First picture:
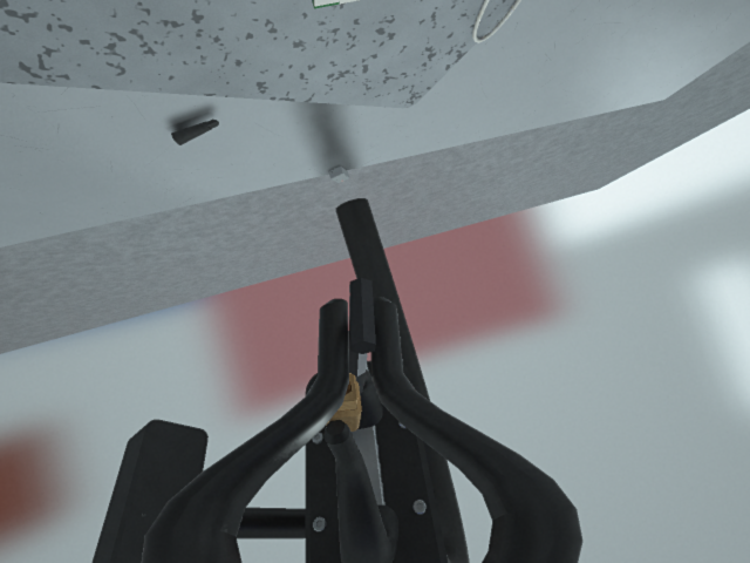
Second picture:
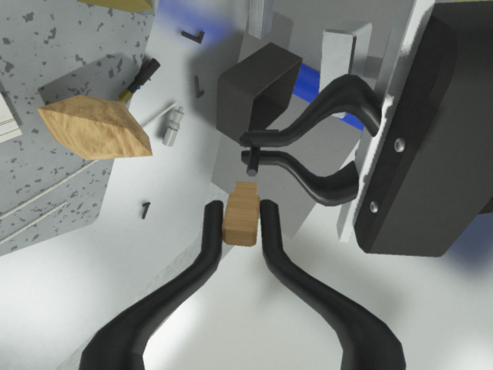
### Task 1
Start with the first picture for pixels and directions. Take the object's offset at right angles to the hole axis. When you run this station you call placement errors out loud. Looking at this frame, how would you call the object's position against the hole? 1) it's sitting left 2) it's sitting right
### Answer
2
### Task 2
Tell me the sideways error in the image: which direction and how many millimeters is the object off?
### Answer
Right, 3.2 mm
